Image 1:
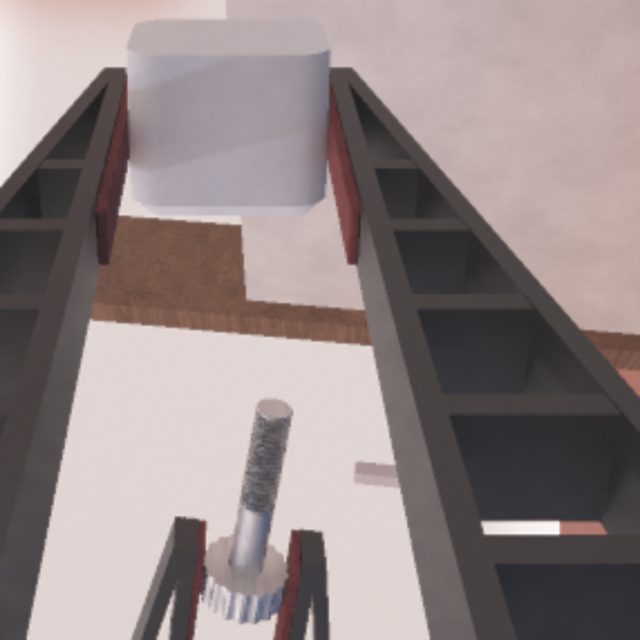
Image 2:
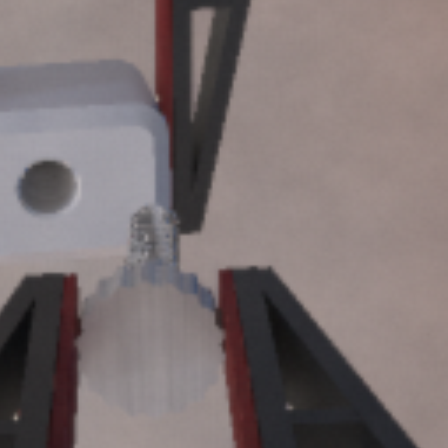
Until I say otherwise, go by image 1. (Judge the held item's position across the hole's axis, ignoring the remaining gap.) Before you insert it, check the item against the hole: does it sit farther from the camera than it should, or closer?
Closer

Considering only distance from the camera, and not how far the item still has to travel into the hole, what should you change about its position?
Move it farther from the camera

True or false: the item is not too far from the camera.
True

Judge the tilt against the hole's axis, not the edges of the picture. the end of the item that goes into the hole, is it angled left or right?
right

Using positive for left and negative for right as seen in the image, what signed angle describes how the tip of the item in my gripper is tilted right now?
-9°

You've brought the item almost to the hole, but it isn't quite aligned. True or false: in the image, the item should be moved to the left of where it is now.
True

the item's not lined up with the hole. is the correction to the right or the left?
to the left

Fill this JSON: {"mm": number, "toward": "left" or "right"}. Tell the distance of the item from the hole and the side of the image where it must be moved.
{"mm": 8, "toward": "left"}

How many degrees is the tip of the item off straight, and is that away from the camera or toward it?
2°, away from the camera
